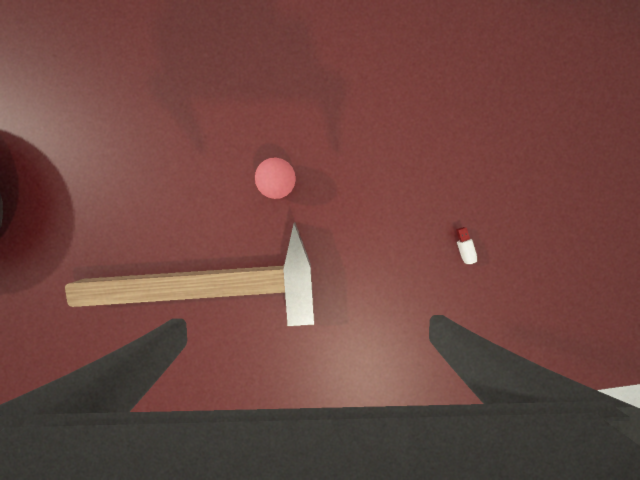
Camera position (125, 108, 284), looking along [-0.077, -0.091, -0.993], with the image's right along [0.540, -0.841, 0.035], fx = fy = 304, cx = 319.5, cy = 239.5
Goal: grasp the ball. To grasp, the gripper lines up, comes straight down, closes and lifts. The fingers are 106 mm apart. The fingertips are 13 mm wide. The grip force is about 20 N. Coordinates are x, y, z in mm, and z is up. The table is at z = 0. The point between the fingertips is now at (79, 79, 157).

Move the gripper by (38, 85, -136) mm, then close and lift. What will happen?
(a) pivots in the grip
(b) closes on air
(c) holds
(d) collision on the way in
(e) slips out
c

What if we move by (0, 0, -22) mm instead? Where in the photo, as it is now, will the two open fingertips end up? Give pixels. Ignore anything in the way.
(204, 314) and (412, 311)

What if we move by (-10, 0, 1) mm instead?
(174, 351) and (417, 347)

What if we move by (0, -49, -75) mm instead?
(292, 322) and (443, 320)
